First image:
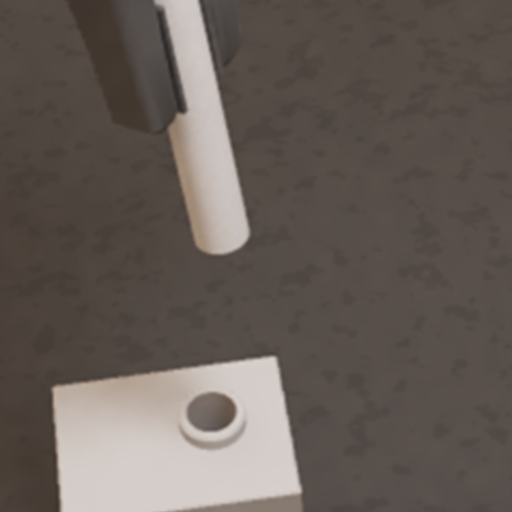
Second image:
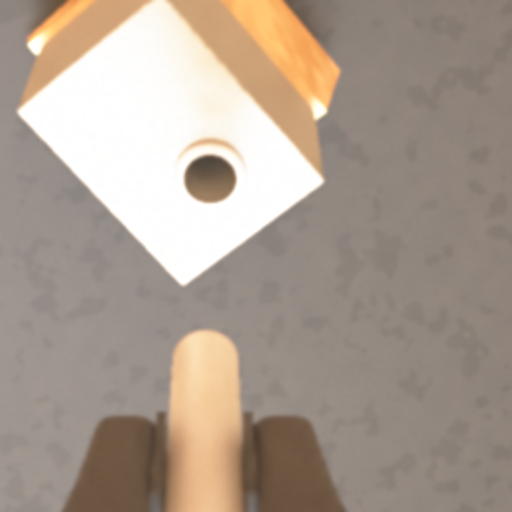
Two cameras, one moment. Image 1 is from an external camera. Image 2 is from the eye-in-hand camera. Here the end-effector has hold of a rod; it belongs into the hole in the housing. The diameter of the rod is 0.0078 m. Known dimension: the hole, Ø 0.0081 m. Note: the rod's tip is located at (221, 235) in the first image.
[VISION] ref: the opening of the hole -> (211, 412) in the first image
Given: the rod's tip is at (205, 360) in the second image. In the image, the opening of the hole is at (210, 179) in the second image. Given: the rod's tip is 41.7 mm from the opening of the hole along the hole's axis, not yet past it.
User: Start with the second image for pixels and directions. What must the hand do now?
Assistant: Tilt the rod's back end 8° away from the camera, pivoting on its tip. Move the rod 5.2 mm toward the camera. Then slide it straight in.
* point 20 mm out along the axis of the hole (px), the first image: (202, 324)
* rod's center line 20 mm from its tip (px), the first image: (196, 125)
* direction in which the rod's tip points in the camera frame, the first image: [0.18, 0.83, 0.52]
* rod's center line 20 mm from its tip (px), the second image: (204, 433)
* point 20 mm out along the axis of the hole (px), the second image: (207, 241)
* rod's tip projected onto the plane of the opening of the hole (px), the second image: (210, 212)
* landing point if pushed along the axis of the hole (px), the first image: (239, 425)
